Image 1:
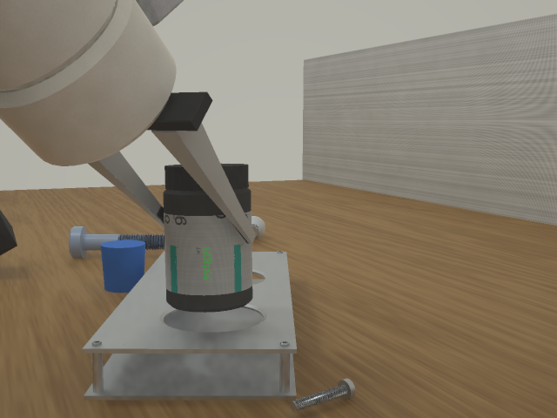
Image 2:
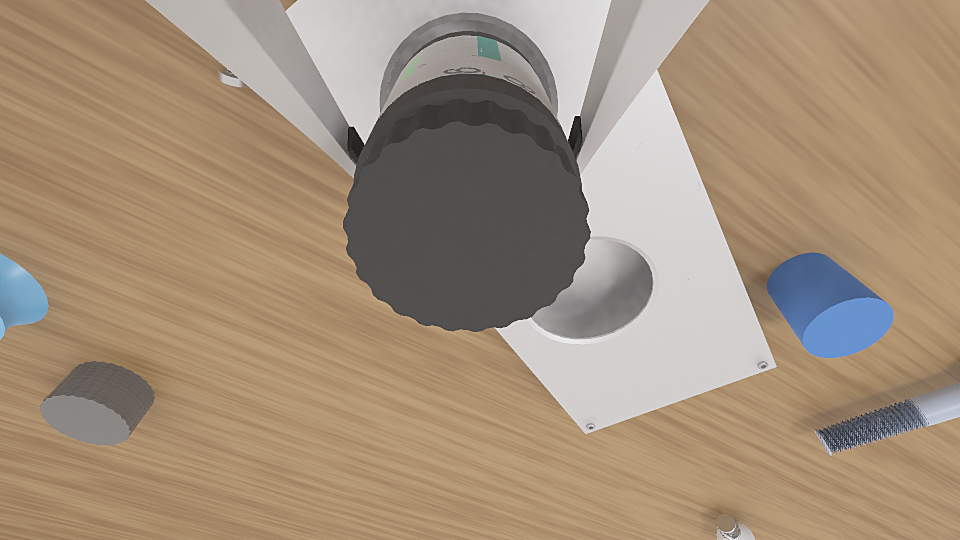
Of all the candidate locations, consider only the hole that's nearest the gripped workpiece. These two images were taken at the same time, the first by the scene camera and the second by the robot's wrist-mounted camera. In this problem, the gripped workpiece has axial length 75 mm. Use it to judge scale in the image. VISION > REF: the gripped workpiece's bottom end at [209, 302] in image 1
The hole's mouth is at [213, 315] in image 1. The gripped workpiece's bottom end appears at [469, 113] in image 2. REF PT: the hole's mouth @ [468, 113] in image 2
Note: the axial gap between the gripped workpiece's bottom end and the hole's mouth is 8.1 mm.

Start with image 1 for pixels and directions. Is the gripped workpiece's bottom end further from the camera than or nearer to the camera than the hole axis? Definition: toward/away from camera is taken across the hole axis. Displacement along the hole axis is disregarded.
Nearer

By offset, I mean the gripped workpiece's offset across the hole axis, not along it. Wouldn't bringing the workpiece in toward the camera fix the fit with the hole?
No

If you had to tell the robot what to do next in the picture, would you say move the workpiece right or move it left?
I'd say move it right.

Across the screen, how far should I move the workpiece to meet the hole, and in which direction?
2.0 mm to the right

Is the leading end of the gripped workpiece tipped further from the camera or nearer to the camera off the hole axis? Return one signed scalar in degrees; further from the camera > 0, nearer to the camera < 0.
-1.5

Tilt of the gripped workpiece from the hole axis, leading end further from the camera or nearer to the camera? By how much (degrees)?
1.5° nearer

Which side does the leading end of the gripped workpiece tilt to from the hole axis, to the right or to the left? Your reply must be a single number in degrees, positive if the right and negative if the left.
0.9
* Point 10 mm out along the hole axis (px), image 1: [213, 297]
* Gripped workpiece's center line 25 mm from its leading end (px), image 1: [208, 256]
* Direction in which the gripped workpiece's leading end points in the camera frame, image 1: [0.01, 0.99, 0.11]
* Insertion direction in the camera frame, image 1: [-0.01, 0.99, 0.13]
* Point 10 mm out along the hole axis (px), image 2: [467, 123]
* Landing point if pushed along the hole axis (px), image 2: [469, 105]
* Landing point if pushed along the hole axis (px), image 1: [210, 316]
